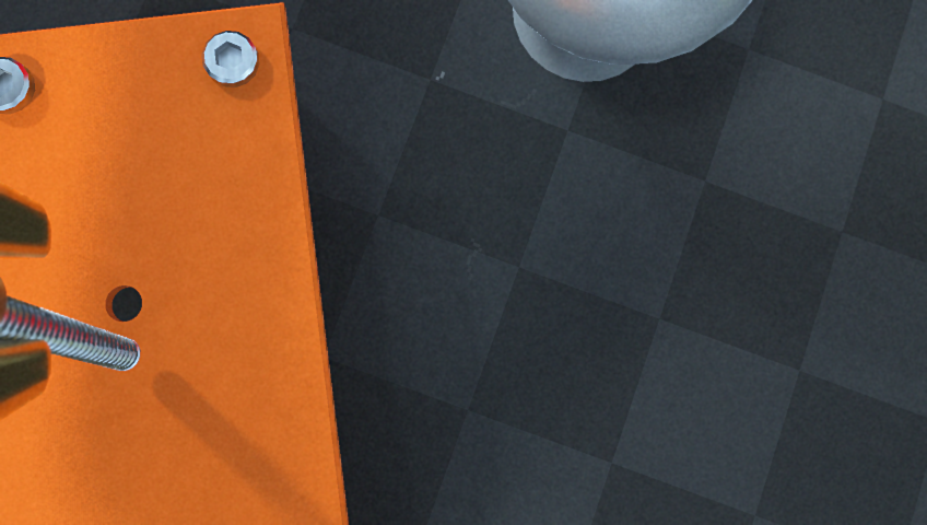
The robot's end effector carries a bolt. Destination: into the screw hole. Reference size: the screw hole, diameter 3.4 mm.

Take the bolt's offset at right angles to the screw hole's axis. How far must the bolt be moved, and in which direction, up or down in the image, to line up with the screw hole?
4.6 mm up

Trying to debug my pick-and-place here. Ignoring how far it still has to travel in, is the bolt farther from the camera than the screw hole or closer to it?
Closer

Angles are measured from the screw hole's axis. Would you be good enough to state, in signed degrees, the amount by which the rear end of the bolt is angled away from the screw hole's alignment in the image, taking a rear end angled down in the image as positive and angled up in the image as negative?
-6°

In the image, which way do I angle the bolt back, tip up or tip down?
Tip up

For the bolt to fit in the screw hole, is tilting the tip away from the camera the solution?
Yes

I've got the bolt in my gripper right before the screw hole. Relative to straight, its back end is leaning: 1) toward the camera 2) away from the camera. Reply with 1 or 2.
2

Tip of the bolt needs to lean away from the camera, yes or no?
Yes
